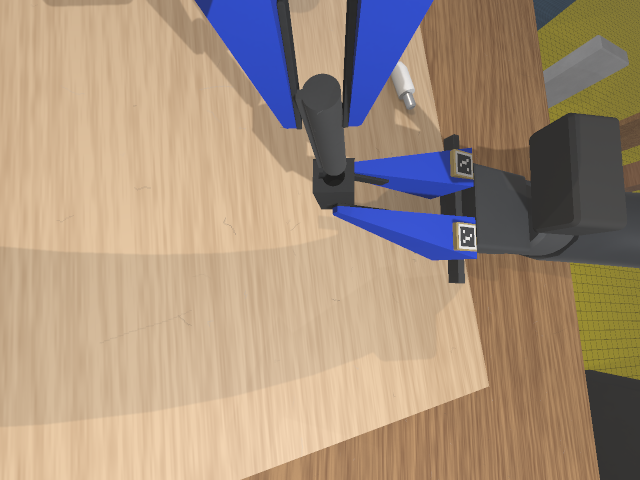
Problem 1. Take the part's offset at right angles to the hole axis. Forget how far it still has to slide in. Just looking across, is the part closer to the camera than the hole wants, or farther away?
farther away

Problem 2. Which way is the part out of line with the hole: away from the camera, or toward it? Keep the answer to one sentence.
It is out of line away from the camera.

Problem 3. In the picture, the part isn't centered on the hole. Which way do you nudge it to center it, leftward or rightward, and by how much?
Leftward, 1.4 mm

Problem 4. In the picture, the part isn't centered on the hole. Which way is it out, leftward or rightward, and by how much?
Rightward, 1.4 mm
